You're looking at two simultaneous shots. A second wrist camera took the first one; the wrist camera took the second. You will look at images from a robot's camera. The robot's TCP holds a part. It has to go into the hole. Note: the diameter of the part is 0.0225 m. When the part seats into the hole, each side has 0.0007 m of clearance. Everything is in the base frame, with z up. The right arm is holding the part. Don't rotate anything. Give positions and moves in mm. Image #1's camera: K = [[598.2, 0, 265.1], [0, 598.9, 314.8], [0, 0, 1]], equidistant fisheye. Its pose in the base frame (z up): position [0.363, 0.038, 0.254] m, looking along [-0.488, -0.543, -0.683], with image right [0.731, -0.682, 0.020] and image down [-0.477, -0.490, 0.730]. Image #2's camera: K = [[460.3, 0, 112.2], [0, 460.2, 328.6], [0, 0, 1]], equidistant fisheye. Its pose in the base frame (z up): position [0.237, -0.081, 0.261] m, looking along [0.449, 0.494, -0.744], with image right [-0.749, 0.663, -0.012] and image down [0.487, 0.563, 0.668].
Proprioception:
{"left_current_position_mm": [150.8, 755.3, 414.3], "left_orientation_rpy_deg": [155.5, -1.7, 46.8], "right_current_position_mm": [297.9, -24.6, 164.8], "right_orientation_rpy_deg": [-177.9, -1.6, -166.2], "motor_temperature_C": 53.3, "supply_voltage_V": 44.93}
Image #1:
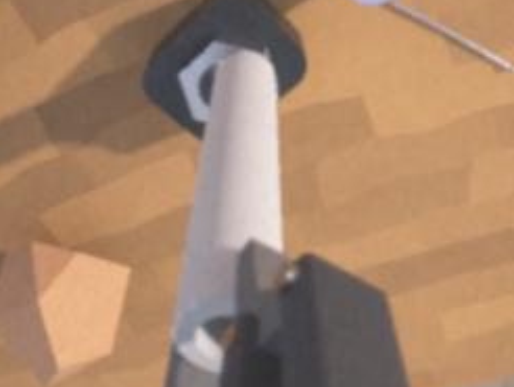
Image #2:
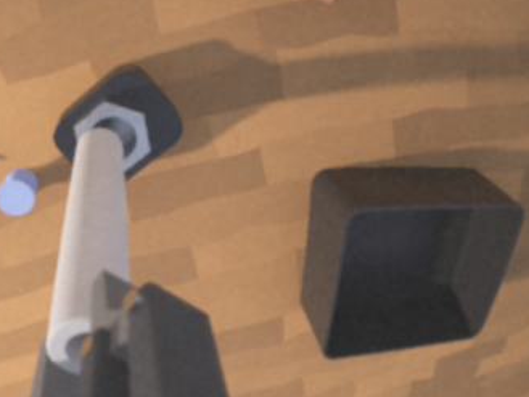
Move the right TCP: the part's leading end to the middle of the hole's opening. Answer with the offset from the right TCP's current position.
[-7.9, 0.9, -1.8]
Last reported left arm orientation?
[155.5, -1.7, 46.8]
